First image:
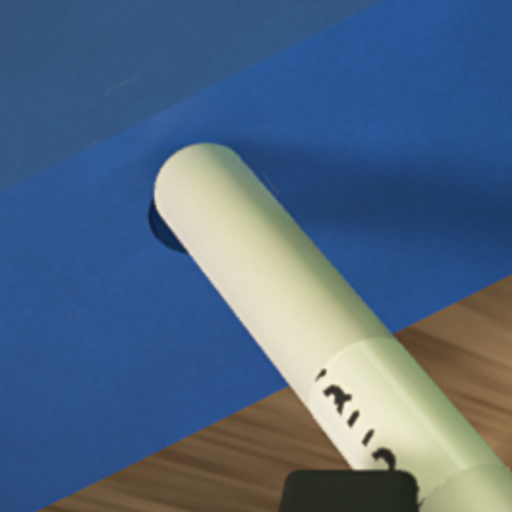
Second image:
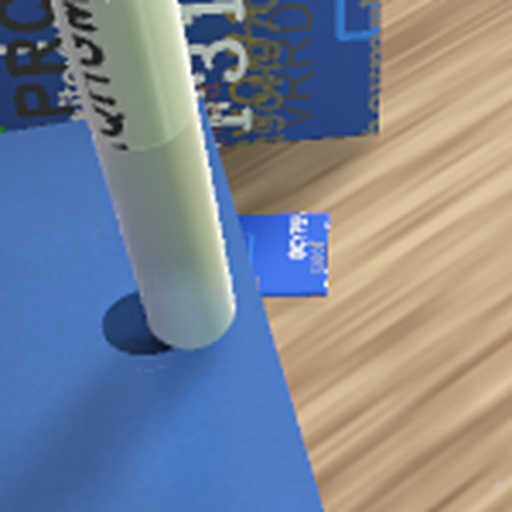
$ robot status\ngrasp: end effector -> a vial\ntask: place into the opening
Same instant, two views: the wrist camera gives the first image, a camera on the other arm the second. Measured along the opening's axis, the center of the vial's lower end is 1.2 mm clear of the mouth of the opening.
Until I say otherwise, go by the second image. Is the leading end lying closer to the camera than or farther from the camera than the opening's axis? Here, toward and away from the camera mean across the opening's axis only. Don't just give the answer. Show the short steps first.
The second image: leading end at [192, 315], opening at [149, 321]
The first image: leading end at [196, 181], opening at [201, 212]
Let g be the gap along the axis, d the offset away from the second image's camera, and s the offset to the right in the second image
s ≈ 4.5 mm
In the second image it looks -0.1 mm out along the axis: 0.74 g + 0.67 d - 0.01 s = -0.1
In the first image it looks 0.3 mm across the axis (right is positive): -0.98 d - 0.21 s = 0.3
Solving: g = 1.1 mm, d = -1.3 mm
Answer: closer
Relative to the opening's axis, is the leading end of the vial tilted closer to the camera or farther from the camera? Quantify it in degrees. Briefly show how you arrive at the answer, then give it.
Leading end at [192, 315]
30 mm back along its center line: [145, 123]
If it were straight, that would be at [161, 64]
The difference has a component of 46.5 px closer to the camera
At about 6.4 px/mm, that's 46.5 / 6.4 = 7.3 mm
Its rear end leans asin(7.3 / 30) = 14° that way, so its leading end points farther from the camera
Answer: farther, 14 deg
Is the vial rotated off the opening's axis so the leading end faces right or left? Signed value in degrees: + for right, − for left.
4
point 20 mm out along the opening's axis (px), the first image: [241, 347]
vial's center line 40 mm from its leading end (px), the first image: [408, 443]
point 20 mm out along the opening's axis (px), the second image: [125, 166]
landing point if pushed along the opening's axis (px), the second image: [193, 323]
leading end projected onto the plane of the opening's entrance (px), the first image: [194, 174]
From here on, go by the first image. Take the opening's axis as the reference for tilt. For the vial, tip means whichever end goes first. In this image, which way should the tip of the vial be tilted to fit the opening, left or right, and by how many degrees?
Right, 15 degrees
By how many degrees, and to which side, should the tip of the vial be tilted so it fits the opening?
15° to the right
